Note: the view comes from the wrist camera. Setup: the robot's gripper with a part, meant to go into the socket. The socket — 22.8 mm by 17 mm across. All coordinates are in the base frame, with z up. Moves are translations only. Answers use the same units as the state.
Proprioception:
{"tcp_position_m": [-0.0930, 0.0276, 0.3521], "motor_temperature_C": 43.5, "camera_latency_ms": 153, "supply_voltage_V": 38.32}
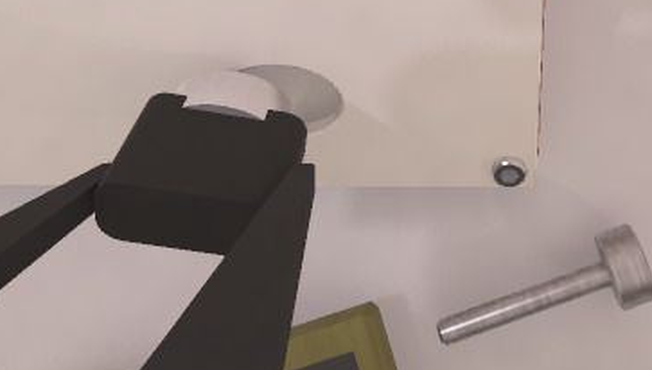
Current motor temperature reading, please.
43.5 C

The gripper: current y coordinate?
0.0276 m
